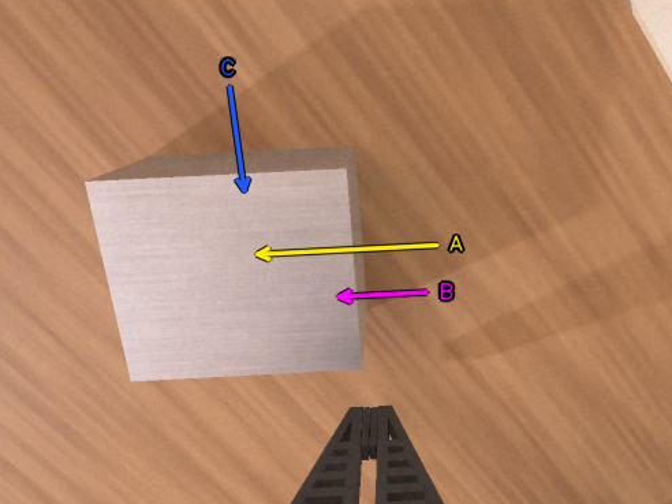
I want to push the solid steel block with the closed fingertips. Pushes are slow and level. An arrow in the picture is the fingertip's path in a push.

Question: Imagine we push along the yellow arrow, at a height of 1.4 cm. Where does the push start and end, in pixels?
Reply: From [437, 245] to [257, 254]

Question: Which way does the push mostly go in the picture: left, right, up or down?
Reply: left

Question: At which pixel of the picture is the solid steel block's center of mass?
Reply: [249, 256]

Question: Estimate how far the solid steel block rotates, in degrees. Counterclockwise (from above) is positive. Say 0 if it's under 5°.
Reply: 0
